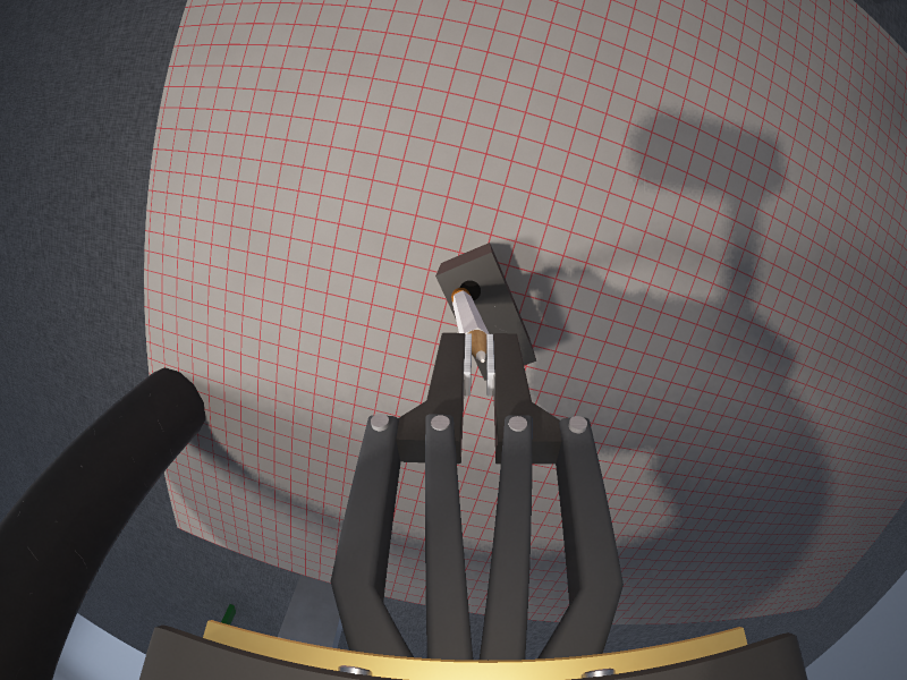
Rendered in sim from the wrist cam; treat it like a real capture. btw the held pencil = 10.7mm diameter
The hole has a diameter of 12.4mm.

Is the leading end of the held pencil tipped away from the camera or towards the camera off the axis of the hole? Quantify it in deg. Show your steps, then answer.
If it were straight, the held pencil would be seen about 16° from end-on
It's seen about 10° from end-on
Its back end leans 16 - 10 = 6° towards the camera, so its leading end points away from the camera
So: 6 degrees away

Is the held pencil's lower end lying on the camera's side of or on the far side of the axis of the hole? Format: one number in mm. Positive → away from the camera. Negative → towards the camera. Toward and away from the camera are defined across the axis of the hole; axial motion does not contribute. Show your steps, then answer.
Leading end at (460, 296), hole at (470, 290)
Gap along the axis ≈ 0.8 mm
Pushed straight in, it lands at (460, 296)
Its miss has a component of 6.2 px away from the camera
Scale that way ≈ 1.68 px/mm
Offset = 6.2 / 1.68 = 3.7 mm
So: 3.7

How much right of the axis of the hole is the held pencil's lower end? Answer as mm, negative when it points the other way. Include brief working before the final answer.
Leading end at (460, 296), hole at (470, 290)
Gap along the axis ≈ 0.8 mm
Pushed straight in, it lands at (460, 296)
Its miss has a component of 8.7 px left
Scale that way ≈ 1.75 px/mm
Offset = 8.7 / 1.75 = 5.0 mm
So: -5.0

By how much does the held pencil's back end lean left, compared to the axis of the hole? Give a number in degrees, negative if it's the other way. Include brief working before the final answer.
Leading end at (460, 296)
50 mm back along its center line: (467, 314)
If it were straight, that would be at (456, 325)
The difference has a component of 9.3 px right
At about 2.18 px/mm, that's 9.3 / 2.18 = 4.3 mm
Its back end leans asin(4.3 / 50) = 5° that way, so its leading end points left
So: -5
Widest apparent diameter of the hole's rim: 22 px
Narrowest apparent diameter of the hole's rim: 21 px
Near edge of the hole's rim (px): (471, 280)
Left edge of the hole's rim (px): (459, 289)
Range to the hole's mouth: 24.3 cm
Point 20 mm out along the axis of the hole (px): (469, 300)
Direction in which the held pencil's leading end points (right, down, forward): [-0.07, -0.29, 0.96]
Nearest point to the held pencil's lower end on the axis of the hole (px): (470, 291)
